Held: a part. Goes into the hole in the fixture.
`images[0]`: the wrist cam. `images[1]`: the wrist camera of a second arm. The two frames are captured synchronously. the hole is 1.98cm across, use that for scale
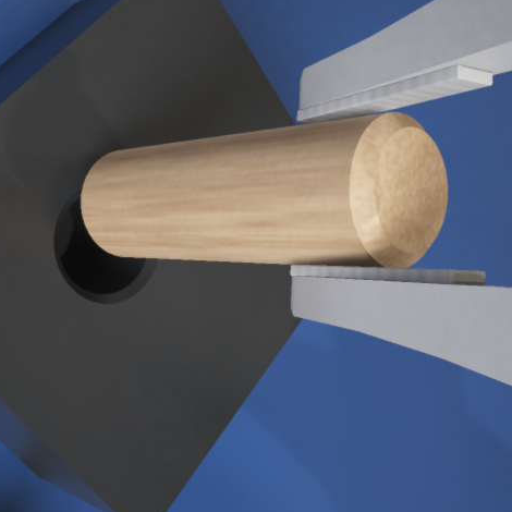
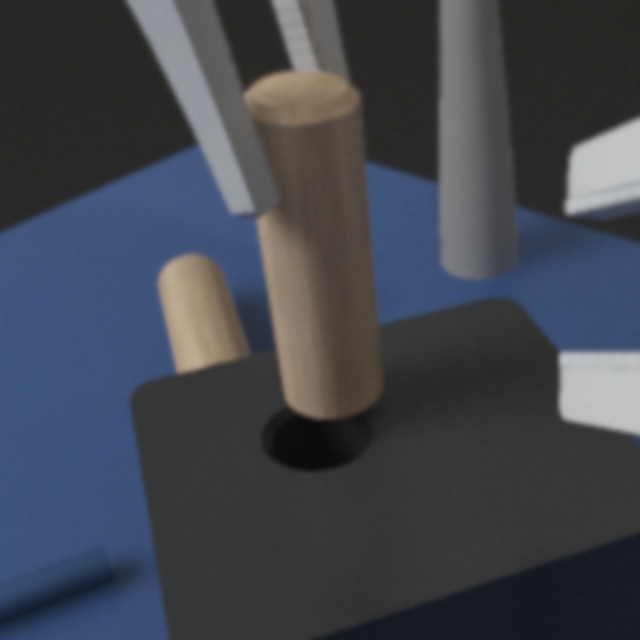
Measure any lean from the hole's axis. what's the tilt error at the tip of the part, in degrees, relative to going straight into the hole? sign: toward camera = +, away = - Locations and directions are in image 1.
+2°

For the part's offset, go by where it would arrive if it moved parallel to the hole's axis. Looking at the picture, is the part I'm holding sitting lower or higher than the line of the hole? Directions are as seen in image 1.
higher

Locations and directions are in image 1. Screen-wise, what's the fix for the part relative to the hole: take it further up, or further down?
Take it further down on the screen.
